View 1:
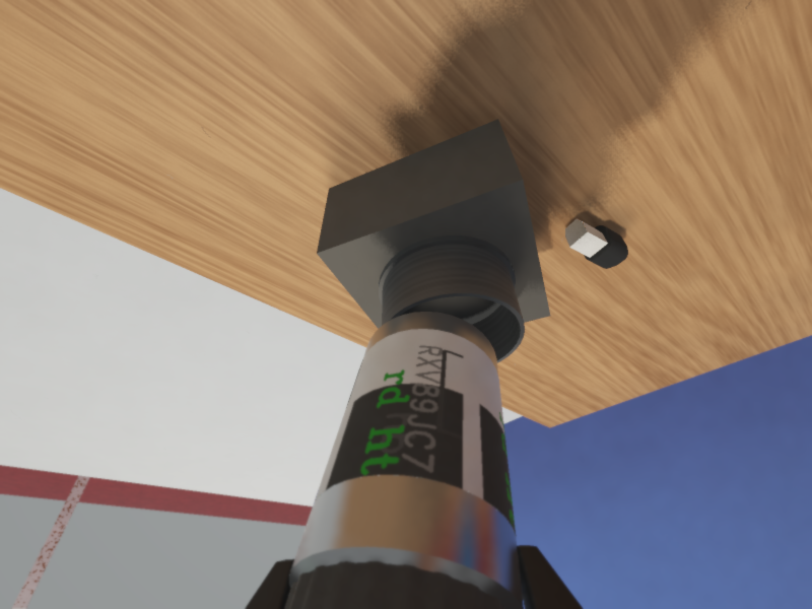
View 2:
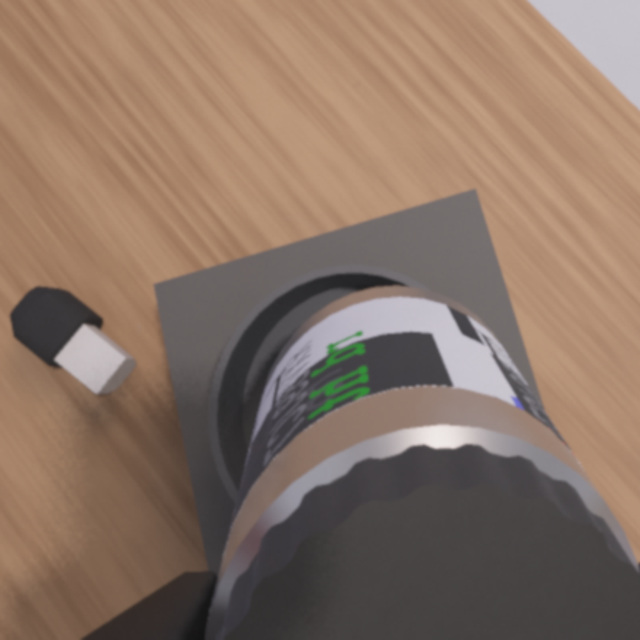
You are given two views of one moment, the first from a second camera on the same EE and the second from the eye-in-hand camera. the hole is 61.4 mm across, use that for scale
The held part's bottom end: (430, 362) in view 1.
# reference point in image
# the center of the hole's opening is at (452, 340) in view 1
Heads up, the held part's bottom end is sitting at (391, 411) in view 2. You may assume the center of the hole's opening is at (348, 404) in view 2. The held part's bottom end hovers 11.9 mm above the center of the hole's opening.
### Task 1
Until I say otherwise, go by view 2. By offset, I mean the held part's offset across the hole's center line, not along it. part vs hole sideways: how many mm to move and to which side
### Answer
10.9 mm, left
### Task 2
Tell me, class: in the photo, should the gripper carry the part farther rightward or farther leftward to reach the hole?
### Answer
It should carry it farther leftward.
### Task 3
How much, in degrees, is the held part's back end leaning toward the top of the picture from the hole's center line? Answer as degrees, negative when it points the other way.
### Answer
-18
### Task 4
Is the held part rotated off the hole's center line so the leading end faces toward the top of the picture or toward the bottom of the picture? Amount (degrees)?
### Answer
18° up
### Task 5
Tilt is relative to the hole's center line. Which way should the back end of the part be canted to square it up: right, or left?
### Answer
It should be canted left.
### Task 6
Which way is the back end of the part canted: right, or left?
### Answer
It's canted right.
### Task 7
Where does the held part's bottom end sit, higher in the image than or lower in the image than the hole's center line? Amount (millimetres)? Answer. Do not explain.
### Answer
1.4 mm lower
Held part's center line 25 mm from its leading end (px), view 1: (425, 406)
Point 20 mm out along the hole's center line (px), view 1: (457, 379)
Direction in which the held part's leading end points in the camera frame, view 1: [0.13, -0.54, 0.83]
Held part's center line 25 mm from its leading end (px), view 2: (398, 455)
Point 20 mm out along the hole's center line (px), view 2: (338, 405)
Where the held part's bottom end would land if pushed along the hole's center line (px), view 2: (394, 410)
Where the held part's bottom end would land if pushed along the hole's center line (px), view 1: (428, 340)
